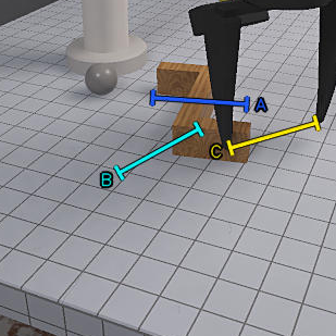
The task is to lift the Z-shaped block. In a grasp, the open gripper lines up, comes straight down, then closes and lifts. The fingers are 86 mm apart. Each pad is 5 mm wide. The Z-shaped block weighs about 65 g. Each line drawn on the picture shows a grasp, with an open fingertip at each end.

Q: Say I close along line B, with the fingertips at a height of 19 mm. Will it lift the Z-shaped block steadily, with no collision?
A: No
